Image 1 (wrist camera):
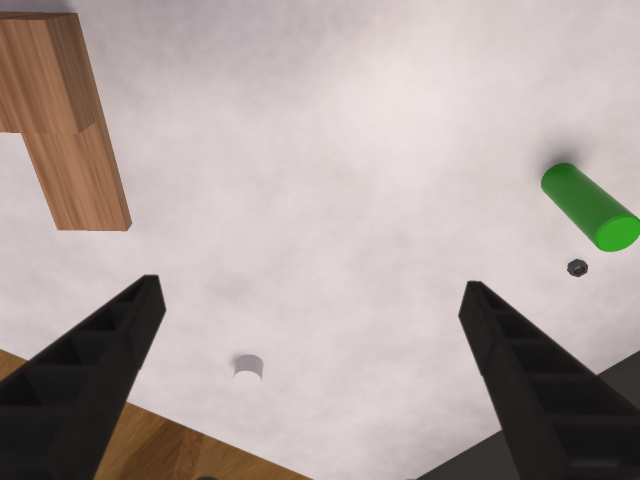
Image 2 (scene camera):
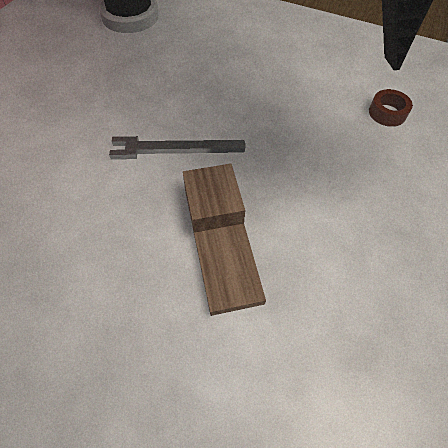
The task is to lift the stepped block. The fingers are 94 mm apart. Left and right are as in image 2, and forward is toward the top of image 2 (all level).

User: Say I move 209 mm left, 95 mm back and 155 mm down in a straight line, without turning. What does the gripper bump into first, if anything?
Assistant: Nothing
